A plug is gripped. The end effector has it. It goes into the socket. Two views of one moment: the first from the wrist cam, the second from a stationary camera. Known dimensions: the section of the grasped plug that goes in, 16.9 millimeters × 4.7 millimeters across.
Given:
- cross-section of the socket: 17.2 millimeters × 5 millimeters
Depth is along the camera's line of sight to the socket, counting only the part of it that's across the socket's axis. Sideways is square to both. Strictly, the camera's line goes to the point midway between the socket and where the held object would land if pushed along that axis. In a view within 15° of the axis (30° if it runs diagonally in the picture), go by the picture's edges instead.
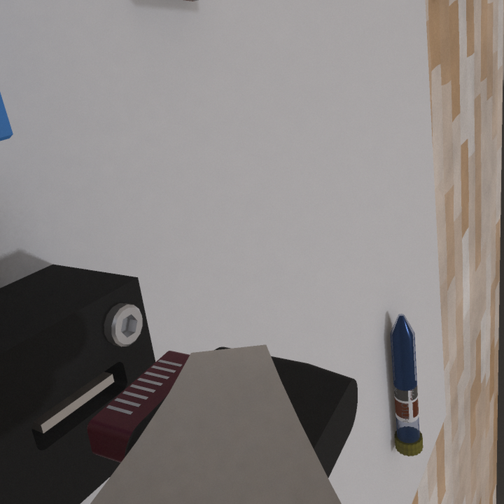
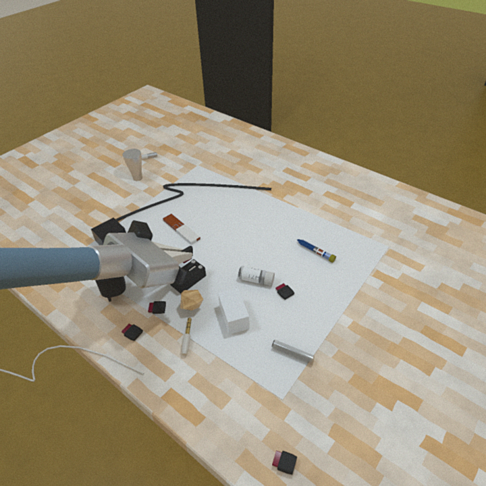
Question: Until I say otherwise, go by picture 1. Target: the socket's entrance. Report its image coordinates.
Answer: (83, 403)

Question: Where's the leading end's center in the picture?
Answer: (134, 397)

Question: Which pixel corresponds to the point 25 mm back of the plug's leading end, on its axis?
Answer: (327, 448)

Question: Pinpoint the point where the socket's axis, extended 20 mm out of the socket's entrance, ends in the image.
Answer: (190, 440)

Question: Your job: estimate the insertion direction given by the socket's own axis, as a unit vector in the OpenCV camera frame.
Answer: [-0.83, -0.09, 0.55]

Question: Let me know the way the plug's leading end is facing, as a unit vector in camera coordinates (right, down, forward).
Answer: [-0.89, -0.10, 0.45]

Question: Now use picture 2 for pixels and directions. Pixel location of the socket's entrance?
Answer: (192, 268)

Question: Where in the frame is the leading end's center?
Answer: (187, 260)

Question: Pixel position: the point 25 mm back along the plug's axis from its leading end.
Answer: (187, 249)

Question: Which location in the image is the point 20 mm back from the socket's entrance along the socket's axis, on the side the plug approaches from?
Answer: (190, 259)

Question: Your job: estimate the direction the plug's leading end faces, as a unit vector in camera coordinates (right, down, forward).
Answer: [-0.08, 0.73, 0.68]

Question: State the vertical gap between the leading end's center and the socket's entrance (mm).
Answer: 14.5 mm

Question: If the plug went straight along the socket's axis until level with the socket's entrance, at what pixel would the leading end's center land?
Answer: (188, 266)

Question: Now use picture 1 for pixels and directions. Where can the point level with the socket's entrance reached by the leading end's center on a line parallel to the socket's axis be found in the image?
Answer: (58, 373)

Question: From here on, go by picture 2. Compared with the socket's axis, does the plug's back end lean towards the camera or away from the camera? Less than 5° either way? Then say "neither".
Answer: neither

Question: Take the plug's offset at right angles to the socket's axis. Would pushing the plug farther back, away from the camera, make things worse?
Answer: Yes
